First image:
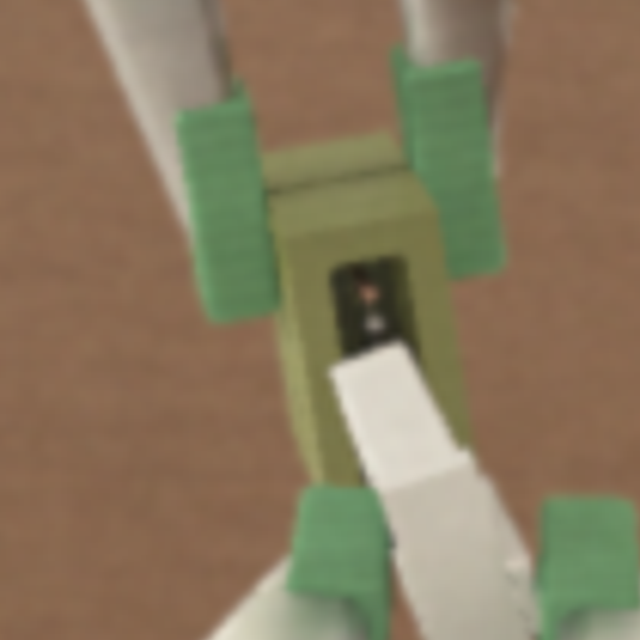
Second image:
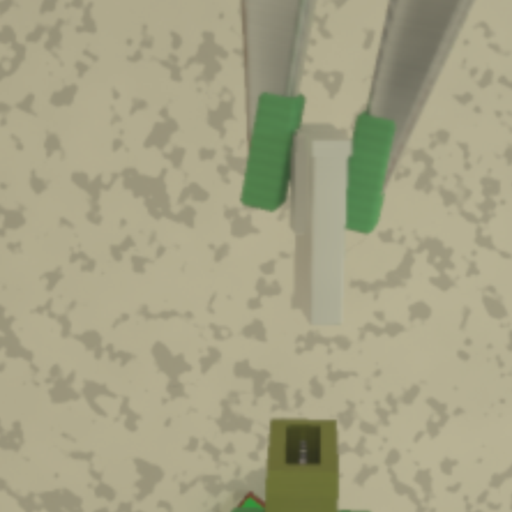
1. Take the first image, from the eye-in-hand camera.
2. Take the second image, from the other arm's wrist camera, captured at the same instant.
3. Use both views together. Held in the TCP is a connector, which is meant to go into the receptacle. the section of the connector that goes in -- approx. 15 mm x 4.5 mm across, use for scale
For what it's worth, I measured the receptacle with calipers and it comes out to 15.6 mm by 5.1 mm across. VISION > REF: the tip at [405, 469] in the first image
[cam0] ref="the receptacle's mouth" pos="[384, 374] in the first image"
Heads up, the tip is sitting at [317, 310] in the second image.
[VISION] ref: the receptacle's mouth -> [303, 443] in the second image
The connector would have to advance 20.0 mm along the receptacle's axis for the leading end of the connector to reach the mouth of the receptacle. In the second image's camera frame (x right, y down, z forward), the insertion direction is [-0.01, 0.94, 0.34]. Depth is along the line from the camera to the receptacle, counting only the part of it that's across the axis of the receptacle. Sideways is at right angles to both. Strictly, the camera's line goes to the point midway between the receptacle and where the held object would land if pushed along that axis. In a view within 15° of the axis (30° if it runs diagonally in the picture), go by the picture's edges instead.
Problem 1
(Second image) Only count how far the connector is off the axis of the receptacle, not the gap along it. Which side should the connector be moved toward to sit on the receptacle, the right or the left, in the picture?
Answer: left

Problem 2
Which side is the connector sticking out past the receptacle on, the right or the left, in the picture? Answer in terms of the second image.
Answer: right

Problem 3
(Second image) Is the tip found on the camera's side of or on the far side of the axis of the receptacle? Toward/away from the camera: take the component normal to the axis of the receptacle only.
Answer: camera's side

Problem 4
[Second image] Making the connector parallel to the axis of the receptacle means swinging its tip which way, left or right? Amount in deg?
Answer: 0°

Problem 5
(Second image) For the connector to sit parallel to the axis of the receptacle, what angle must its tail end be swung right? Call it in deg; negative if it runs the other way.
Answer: 0

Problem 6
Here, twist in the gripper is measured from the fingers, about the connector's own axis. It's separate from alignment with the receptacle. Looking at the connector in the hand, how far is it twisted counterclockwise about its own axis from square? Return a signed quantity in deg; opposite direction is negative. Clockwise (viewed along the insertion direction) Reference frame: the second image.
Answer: 19

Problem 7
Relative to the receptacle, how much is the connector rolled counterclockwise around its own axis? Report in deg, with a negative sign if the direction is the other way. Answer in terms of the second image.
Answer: 9
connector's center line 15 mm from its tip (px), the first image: [445, 556]
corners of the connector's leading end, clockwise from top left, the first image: [329, 366], [403, 340], [478, 569], [407, 594]
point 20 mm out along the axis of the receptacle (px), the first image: [432, 474]
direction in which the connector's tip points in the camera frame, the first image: [-0.13, -0.26, 0.96]
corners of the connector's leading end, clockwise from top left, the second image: [293, 296], [324, 296], [342, 325], [309, 326]
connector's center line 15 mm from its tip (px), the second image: [319, 202]
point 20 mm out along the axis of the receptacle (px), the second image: [306, 309]
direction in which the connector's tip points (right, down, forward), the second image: [-0.01, 0.94, 0.34]
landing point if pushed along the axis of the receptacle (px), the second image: [313, 445]
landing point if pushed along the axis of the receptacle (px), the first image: [359, 369]
